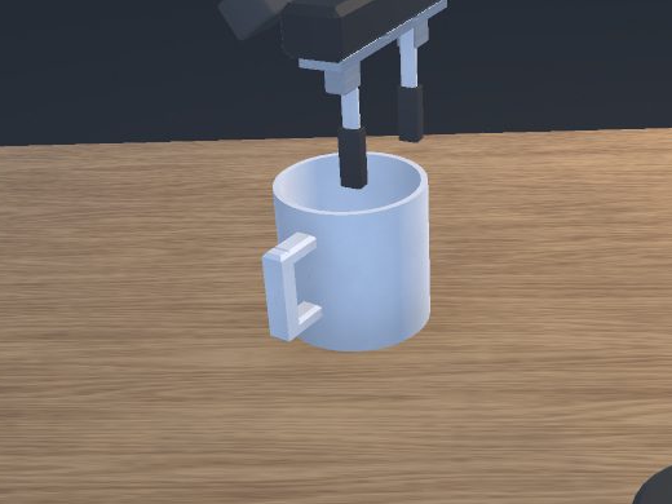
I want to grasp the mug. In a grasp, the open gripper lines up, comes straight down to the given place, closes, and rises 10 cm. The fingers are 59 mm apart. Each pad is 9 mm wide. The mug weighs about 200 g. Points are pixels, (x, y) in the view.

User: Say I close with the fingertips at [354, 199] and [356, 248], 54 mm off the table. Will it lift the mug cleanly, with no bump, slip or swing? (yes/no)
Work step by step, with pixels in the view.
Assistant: Way in: a finger hits the mug at [343, 213].
Answer: no
